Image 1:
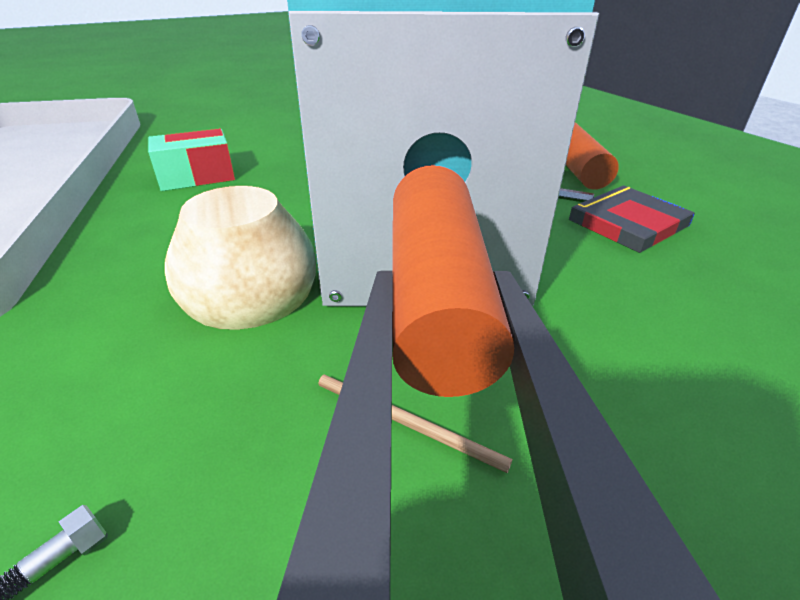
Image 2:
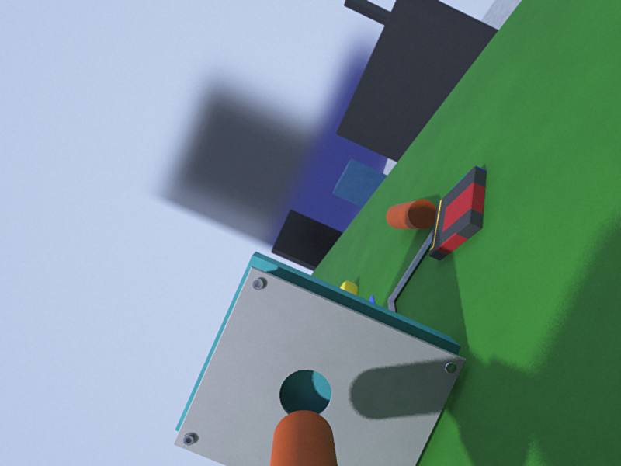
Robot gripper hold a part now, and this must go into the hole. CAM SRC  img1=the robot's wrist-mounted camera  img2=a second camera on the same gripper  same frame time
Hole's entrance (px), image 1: (437,167)
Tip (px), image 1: (431,202)
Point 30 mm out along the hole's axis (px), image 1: (445,209)
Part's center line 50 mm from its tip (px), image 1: (447,314)
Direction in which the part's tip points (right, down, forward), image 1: [-0.01, -0.60, 0.80]
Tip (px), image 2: (303,439)
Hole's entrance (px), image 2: (305,395)
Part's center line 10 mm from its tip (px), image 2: (303,458)
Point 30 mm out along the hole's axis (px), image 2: (306,438)
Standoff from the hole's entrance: 25 mm
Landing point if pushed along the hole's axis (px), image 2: (302,402)
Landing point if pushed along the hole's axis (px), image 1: (426,167)

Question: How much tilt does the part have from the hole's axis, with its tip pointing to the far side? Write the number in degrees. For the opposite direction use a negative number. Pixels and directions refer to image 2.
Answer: 0

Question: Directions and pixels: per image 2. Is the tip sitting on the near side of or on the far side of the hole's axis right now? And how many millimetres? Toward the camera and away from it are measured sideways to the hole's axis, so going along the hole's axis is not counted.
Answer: Far side, 3 mm

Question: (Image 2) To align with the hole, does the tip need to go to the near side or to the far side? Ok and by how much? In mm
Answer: Near side, 3 mm
